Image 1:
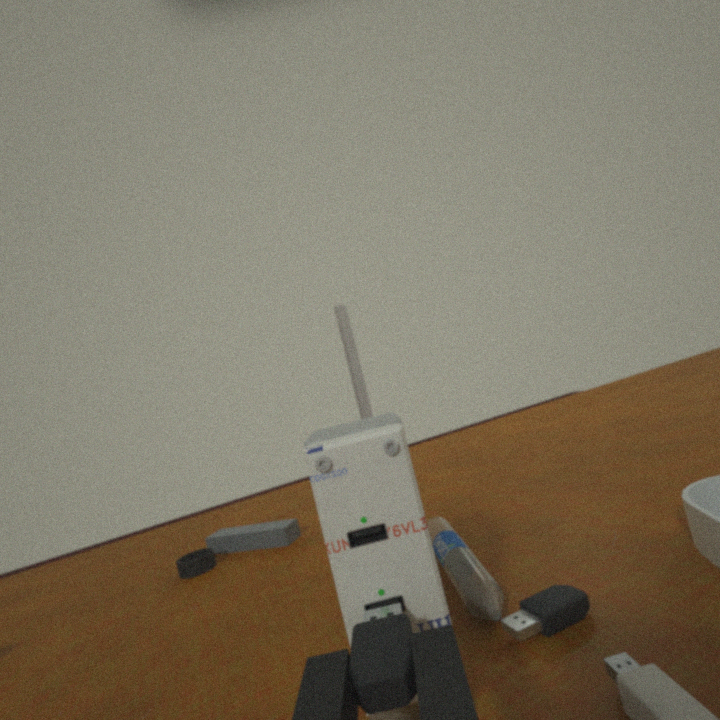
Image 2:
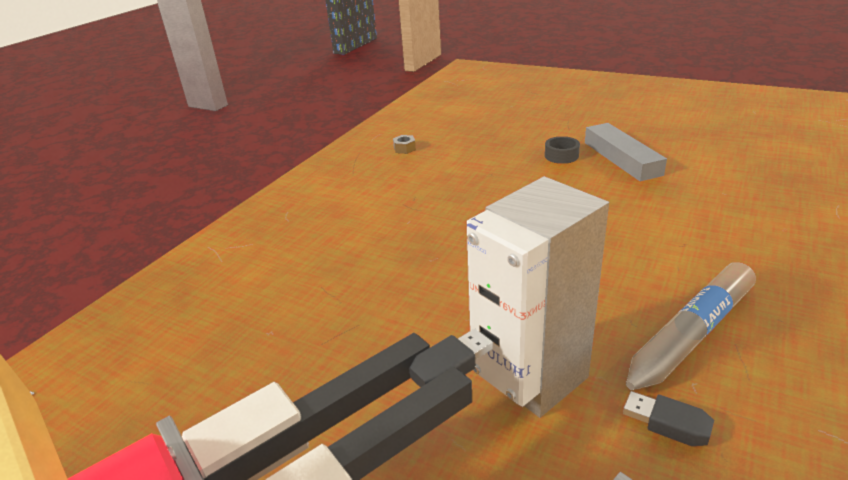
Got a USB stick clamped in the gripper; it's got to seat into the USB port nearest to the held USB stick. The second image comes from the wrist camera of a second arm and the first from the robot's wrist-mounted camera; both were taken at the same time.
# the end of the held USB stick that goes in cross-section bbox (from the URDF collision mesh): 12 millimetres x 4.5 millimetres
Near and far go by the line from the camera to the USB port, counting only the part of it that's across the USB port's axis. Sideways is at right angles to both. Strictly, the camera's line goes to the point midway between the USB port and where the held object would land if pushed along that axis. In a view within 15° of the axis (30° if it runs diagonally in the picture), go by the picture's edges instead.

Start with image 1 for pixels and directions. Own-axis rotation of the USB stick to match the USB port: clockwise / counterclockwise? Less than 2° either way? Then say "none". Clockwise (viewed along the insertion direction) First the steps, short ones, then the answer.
Across its leading end, its midline runs from (364, 618) to (402, 609)
Matched to the USB port, that would run from (364, 618) to (402, 609)
So it's rolled about 0°
So: none

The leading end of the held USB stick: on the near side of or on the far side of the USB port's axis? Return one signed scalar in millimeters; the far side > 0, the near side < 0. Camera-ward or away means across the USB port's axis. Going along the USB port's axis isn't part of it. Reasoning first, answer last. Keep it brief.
Image 1: leading end at (383, 613), USB port at (385, 608)
Image 2: leading end at (483, 338), USB port at (489, 335)
Let g be the gap along the axis, d the offset away from image 1's camera, and s the offset to the right in image 1
s ≈ -0.8 mm
In image 1 it looks 1.5 mm out along the axis: 0.42 g + 0.91 d = 1.5
In image 2 it looks 2.7 mm out along the axis: 0.85 g + 0.45 d - 0.27 s = 2.7
Solving: g = 2.7 mm, d = 0.4 mm
So: 0.4

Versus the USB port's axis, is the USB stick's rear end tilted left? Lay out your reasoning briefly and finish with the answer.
Leading end at (383, 613)
30 mm back along its center line: (384, 674)
If it were straight, that would be at (390, 671)
The difference has a component of 6.4 px left
At about 3.97 px/mm, that's 6.4 / 3.97 = 1.6 mm
Its rear end leans asin(1.6 / 30) = 3° that way, so its leading end points right
So: Yes

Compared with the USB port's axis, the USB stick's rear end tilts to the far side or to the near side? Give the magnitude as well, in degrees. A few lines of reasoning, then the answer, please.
If it were straight, the USB stick would be seen about 26° from end-on
It's seen about 27° from end-on
Its rear end leans 27 - 26 = 1° to the far side, so its leading end points to the near side
So: Far side, 1°

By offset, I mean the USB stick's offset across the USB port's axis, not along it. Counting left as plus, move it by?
-0.8 mm

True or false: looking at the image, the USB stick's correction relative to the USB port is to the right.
True
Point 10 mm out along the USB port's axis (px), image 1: (387, 623)
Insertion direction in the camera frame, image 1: [-0.02, 0.04, 1.00]
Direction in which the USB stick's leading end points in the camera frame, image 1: [0.03, 0.01, 1.00]
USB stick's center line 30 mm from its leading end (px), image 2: (431, 370)
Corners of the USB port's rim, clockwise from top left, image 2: (479, 325), (499, 338), (499, 346), (479, 333)
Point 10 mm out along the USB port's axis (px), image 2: (473, 346)
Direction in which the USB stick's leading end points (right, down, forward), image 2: [0.79, -0.39, 0.47]
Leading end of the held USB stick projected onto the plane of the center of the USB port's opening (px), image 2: (488, 335)
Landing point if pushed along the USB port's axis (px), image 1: (382, 609)

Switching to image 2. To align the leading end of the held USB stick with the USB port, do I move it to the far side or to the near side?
Near side

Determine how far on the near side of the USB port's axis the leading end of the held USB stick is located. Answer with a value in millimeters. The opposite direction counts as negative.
-0.7
